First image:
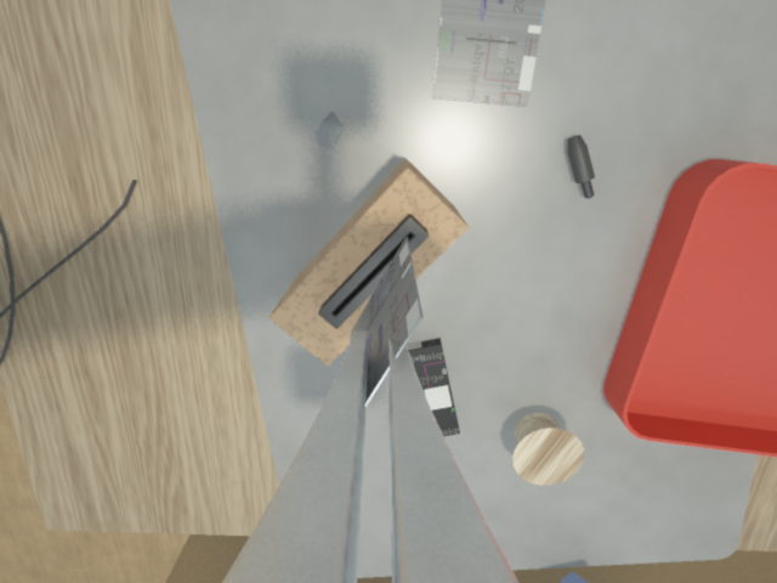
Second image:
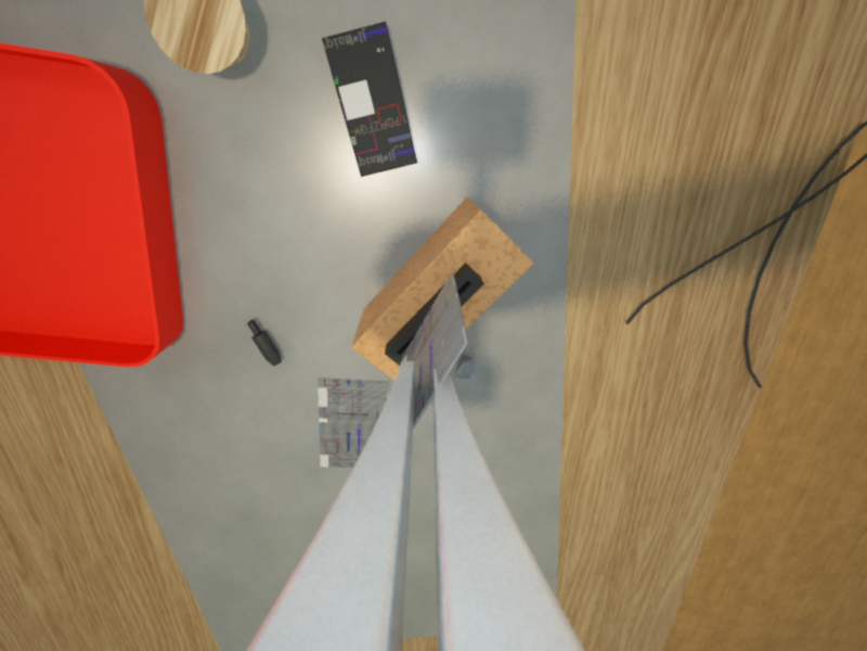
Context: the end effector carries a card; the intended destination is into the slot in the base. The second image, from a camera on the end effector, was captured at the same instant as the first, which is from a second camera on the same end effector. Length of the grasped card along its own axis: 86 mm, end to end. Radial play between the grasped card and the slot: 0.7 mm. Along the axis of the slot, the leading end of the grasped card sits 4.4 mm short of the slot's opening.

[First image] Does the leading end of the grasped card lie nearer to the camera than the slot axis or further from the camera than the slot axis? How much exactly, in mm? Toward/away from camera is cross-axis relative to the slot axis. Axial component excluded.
further, 3 mm
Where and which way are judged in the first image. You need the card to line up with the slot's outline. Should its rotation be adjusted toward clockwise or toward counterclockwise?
It should be adjusted toward clockwise.
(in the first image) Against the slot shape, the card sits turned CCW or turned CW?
CCW
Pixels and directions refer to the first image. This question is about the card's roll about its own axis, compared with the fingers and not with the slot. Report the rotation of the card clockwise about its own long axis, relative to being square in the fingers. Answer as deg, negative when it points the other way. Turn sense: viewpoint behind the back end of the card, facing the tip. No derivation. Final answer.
29
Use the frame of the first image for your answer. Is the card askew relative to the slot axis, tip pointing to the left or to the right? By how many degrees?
left, 2°
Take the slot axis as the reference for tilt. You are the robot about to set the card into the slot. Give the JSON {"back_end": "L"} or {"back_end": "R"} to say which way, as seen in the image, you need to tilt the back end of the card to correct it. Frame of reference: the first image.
{"back_end": "L"}
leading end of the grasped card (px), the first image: (378, 286)
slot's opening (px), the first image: (371, 276)
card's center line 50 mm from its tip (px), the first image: (377, 334)
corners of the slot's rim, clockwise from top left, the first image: (410, 232), (413, 236), (335, 316), (332, 313)
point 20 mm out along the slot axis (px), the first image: (369, 290)
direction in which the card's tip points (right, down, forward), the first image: [-0.01, -0.37, 0.93]
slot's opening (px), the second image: (432, 319)
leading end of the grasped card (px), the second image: (426, 316)
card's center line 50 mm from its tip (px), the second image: (426, 359)
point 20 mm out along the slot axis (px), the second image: (434, 335)
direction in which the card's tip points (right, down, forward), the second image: [-0.01, -0.37, 0.93]
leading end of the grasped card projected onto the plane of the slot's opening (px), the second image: (426, 313)
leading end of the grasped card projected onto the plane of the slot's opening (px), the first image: (378, 282)
